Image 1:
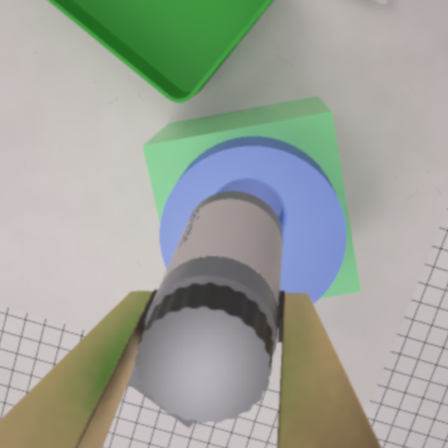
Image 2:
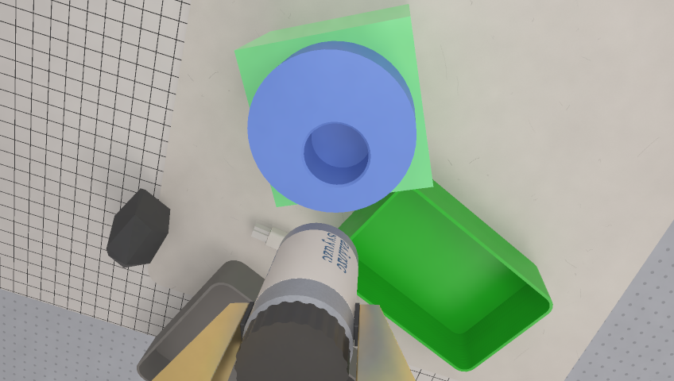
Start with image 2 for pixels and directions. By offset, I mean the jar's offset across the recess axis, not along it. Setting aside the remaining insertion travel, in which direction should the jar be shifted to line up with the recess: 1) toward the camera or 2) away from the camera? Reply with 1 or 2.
1
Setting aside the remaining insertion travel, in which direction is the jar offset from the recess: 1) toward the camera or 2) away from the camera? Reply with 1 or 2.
2
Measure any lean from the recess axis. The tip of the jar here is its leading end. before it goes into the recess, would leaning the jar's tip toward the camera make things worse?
no
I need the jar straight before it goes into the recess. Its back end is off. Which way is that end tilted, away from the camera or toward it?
Toward the camera.
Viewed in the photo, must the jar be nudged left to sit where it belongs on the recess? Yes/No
Yes
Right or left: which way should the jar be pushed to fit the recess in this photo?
It should be pushed to the left.
